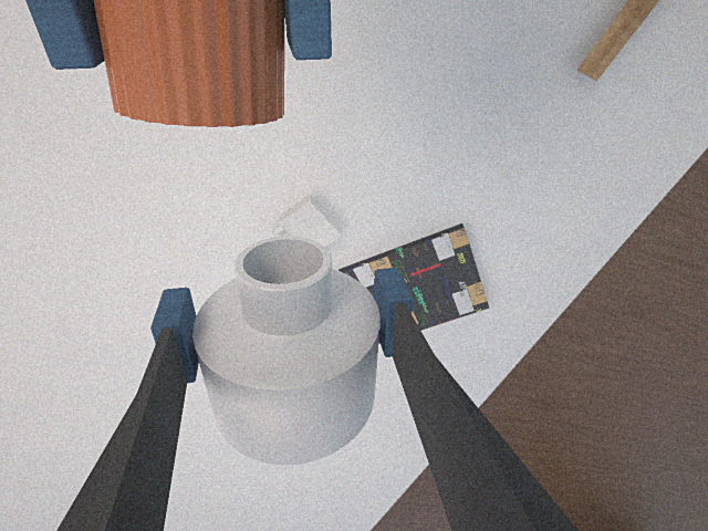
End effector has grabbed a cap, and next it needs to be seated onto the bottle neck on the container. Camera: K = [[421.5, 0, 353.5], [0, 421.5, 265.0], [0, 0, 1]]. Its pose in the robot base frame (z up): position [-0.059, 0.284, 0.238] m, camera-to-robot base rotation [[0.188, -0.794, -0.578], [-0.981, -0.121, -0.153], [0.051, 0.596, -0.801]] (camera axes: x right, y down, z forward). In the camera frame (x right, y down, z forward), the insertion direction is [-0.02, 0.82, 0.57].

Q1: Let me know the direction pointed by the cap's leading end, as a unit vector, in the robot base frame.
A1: [-0.99, -0.10, 0.13]
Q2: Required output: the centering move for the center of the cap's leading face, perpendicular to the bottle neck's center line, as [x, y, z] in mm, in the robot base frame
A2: [2.1, -12.7, -0.7]
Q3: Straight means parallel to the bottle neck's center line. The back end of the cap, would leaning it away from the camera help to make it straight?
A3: No
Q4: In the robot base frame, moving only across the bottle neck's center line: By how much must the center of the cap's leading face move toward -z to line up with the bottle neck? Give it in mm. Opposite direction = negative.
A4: +0.7
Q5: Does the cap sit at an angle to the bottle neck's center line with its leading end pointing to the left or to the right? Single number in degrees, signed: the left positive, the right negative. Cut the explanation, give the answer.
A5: +5
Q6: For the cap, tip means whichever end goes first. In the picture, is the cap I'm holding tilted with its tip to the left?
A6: Yes
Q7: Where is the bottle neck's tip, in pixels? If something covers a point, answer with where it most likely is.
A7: (283, 259)
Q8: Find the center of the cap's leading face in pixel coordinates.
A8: (203, 109)
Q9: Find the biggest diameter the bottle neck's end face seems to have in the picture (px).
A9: 95 px
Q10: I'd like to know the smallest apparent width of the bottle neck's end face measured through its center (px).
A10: 52 px
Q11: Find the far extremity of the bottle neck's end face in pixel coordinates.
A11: (278, 236)
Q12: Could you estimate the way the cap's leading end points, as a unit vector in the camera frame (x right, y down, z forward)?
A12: [-0.09, 0.87, 0.48]
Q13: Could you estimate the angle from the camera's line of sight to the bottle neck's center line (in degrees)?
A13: 56°
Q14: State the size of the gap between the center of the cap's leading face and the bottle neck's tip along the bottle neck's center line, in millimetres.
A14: 36.3 mm
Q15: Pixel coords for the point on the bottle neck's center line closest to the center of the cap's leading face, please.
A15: (269, 109)
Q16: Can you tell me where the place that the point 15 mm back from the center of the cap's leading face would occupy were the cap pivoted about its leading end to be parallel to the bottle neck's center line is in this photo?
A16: (187, 22)
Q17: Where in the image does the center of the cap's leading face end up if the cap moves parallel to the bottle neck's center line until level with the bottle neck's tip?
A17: (230, 262)
